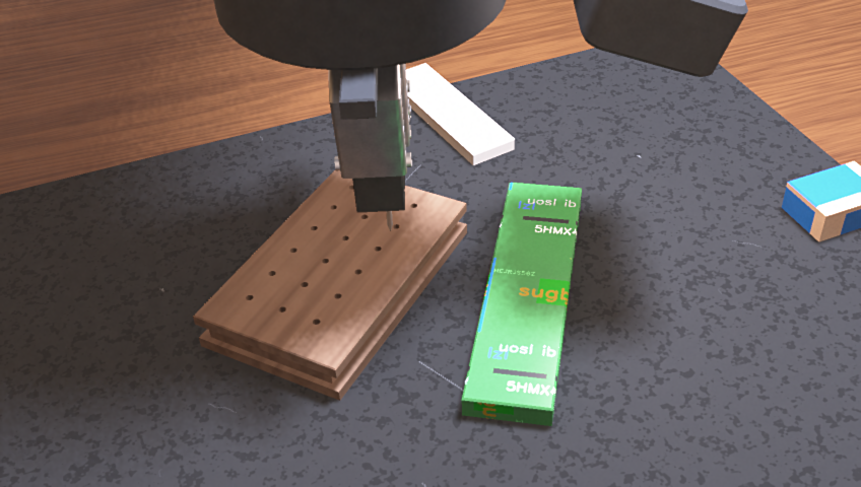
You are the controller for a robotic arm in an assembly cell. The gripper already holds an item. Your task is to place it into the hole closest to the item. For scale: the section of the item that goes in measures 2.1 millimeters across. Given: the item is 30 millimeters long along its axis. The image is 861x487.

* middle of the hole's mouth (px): (396, 226)
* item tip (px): (390, 230)
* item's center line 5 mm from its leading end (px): (389, 220)
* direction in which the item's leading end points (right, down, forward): [0.03, 0.75, 0.66]
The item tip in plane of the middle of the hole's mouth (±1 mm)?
yes
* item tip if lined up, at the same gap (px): (396, 226)
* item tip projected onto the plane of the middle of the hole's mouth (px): (390, 231)
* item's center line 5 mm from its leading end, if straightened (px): (389, 219)
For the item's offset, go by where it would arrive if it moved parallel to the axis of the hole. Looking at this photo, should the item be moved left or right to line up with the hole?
It should be moved right.
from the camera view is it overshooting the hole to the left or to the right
to the left
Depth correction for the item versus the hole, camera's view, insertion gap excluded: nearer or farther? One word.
farther
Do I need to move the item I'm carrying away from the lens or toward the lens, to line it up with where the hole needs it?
I need to move it away from the lens.
